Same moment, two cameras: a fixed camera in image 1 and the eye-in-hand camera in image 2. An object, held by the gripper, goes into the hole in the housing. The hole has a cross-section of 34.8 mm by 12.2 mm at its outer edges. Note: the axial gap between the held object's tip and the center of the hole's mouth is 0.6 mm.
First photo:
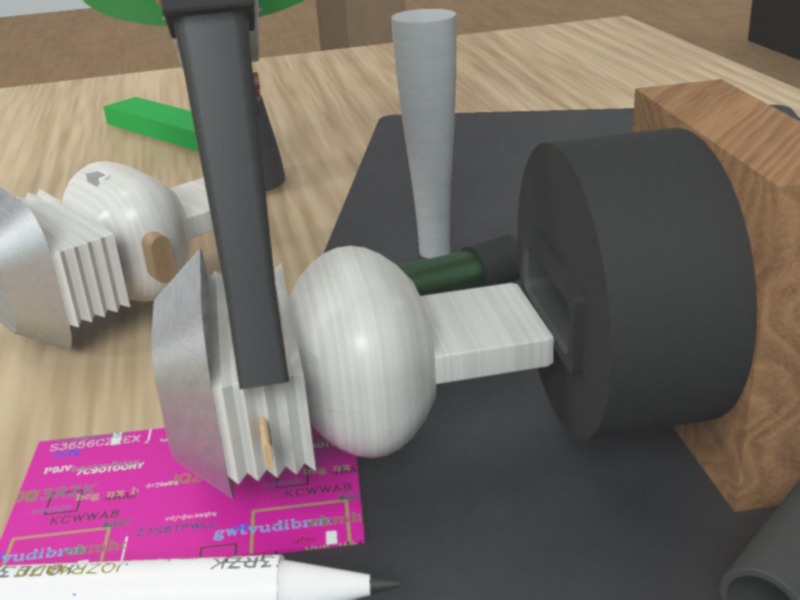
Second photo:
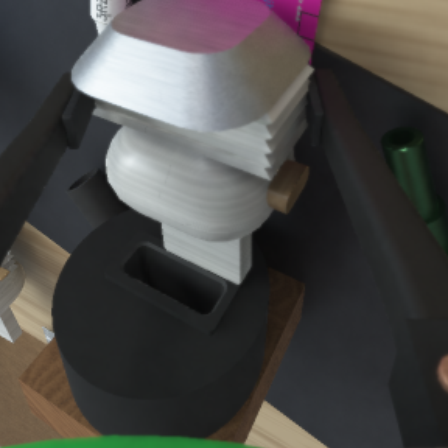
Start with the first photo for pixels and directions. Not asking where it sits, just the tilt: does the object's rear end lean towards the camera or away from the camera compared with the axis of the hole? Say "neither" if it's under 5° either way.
neither
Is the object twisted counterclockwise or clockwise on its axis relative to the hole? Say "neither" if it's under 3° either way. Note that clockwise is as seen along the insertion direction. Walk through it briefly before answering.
Across its tip, its midline runs from (533, 334) to (534, 308)
Matched to the hole, that would run from (533, 334) to (534, 308)
So it's rolled about 0°
Answer: neither
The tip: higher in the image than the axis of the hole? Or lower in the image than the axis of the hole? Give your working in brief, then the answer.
Tip at (533, 321), hole at (544, 295)
Gap along the axis ≈ 0.6 mm
Pushed straight in, it lands at (536, 321)
Its miss has a component of 24.3 px down in the image
Scale that way ≈ 4.03 px/mm
Offset = 24.3 / 4.03 = 6.0 mm
Answer: Lower
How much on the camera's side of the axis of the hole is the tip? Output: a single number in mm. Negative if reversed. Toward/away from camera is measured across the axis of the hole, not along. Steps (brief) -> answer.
The first photo: tip at (533, 321), hole at (544, 295)
The second photo: tip at (207, 258), hole at (172, 276)
Let g be the gap along the axis, d the offset away from the first photo's camera, and s the offset downward in the first photo
s ≈ 6.0 mm
In the first photo it looks 3.6 mm out along the axis: 0.96 g + 0.26 d = 3.6
In the second photo it looks 12.1 mm across the axis (right is positive): 0.99 d + 0.15 s = 12.1
Solving: g = 0.7 mm, d = 11.3 mm
Answer: -11.3
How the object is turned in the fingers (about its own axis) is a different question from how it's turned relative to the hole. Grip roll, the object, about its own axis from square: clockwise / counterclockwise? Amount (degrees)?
Clockwise, 29°
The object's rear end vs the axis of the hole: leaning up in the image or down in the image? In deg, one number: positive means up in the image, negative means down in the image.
-1
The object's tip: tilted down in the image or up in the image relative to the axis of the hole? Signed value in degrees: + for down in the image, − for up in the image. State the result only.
-1
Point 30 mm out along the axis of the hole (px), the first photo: (423, 312)
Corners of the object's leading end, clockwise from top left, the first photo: (516, 283), (553, 337), (552, 364), (516, 308)
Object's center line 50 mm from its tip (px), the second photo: (200, 146)
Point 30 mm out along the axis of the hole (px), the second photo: (167, 213)
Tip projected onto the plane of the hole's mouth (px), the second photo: (207, 259)
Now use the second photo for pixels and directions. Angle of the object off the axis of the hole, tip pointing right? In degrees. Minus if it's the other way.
2
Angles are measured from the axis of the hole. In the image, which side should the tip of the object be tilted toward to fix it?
Left
